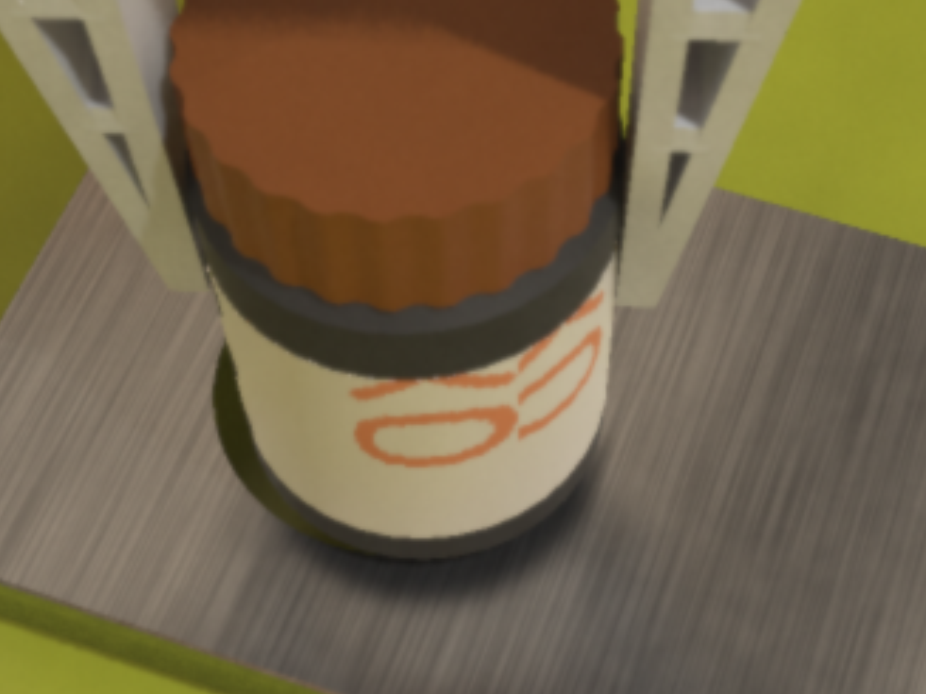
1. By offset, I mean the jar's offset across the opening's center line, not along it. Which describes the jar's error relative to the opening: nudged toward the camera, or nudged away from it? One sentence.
It's nudged toward the camera.
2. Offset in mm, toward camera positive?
4 mm
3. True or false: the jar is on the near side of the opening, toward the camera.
True
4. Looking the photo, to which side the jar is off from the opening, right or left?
Right
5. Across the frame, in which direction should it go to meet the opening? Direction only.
left
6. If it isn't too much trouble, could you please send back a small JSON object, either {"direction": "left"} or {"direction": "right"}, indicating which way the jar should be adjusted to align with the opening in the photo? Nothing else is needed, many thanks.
{"direction": "left"}
